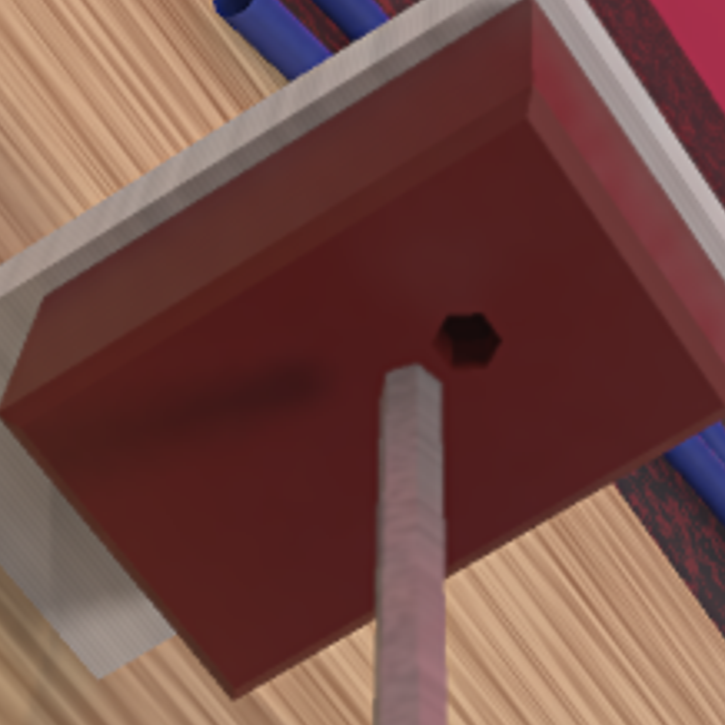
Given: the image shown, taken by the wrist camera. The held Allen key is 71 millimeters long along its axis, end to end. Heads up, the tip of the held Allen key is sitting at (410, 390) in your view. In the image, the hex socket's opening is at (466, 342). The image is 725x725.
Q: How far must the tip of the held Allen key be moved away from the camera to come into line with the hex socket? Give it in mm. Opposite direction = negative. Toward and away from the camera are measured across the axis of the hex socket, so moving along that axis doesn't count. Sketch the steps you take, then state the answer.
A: Leading end at (410, 390), hex socket at (466, 342)
Gap along the axis ≈ 5.6 mm
Pushed straight in, it lands at (413, 350)
Its miss has a component of 11.7 px away from the camera
Scale that way ≈ 14.69 px/mm
Offset = 11.7 / 14.69 = 0.8 mm
So: -0.8
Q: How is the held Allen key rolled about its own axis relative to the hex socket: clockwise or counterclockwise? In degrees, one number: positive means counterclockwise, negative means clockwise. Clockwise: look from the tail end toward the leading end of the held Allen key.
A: +14
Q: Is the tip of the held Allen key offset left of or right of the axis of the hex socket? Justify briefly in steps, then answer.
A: Leading end at (410, 390), hex socket at (466, 342)
Gap along the axis ≈ 5.6 mm
Pushed straight in, it lands at (413, 350)
Its miss has a component of 52.4 px left
Scale that way ≈ 16.21 px/mm
Offset = 52.4 / 16.21 = 3.2 mm
So: left
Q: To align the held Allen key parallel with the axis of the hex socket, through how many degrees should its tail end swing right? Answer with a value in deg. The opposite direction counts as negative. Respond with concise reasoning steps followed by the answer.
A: Leading end at (410, 390)
30 mm back along its center line: (410, 652)
If it were straight, that would be at (389, 653)
The difference has a component of 20.9 px right
At about 20.33 px/mm, that's 20.9 / 20.33 = 1.0 mm
Its tail end leans asin(1.0 / 30) = 2° that way, so its leading end points left
So: -2
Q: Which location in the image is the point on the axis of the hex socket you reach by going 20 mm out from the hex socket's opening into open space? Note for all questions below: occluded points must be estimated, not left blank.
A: (461, 494)
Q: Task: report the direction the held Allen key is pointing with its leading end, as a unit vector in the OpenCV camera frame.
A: [-0.07, -0.40, 0.91]
